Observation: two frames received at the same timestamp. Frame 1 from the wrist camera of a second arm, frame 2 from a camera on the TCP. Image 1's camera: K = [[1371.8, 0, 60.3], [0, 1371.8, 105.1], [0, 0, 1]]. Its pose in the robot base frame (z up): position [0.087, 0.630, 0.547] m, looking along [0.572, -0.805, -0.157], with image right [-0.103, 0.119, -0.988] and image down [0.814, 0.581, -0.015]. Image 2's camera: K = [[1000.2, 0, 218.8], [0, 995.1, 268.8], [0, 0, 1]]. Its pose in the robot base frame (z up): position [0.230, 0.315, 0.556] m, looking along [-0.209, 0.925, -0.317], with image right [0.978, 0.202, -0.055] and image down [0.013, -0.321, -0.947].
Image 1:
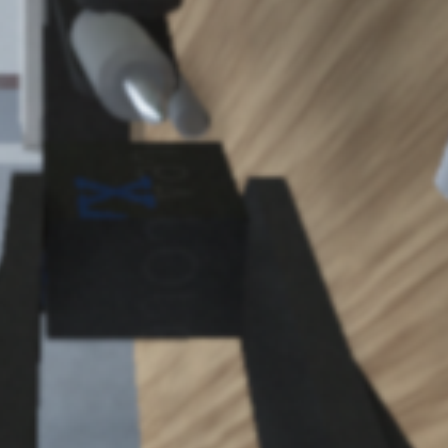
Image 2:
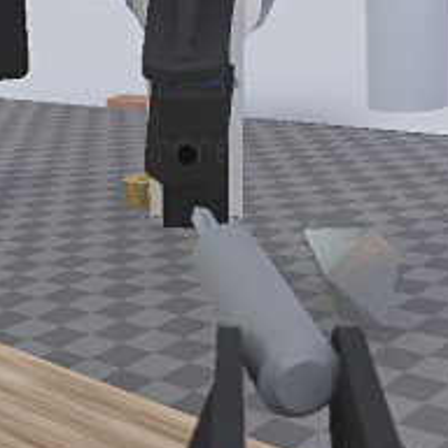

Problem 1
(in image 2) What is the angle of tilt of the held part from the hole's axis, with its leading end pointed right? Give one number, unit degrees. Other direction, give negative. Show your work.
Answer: Leading end at (195, 208)
50 mm back along its center line: (262, 316)
If it were straight, that would be at (187, 326)
The difference has a component of 73.8 px right
At about 6.89 px/mm, that's 73.8 / 6.89 = 10.7 mm
Its tail end leans asin(10.7 / 50) = 12° that way, so its leading end points left
Answer: -12
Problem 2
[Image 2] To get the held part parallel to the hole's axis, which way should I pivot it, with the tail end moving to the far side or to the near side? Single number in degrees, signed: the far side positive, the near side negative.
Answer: 3
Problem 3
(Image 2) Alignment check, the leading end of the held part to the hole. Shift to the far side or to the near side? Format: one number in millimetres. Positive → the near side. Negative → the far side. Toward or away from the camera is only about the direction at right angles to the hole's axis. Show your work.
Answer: Image 2: leading end at (195, 208), hole at (186, 155)
Image 1: leading end at (162, 119), hole at (157, 188)
Let g be the gap along the axis, d the offset away from image 2's camera, and s the offset to the right in image 2
s ≈ 2.8 mm
In image 2 it looks 9.8 mm out along the axis: 0.3 g + 0.96 d - 0.02 s = 9.8
In image 1 it looks 8.3 mm out along the axis: 0.48 g - 0.14 d - 0.87 s = 8.3
Solving: g = 23.2 mm, d = 3.0 mm
Answer: 3.0
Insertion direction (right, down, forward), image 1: [0.05, 0.41, -0.91]
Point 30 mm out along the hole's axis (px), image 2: (181, 203)
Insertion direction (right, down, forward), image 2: [0.00, -0.40, 0.92]
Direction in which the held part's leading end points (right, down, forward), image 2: [-0.21, -0.37, 0.90]
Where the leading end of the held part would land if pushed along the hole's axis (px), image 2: (198, 170)
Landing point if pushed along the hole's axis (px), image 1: (187, 208)
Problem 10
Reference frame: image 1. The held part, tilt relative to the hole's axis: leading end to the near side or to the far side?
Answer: Near side
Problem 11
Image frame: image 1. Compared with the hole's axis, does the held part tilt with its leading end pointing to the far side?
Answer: No
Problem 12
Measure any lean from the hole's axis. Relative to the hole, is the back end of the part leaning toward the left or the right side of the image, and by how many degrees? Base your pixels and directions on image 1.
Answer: Toward the left side, 5 degrees
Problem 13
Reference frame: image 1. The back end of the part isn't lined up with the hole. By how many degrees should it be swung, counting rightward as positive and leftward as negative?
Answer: +5°
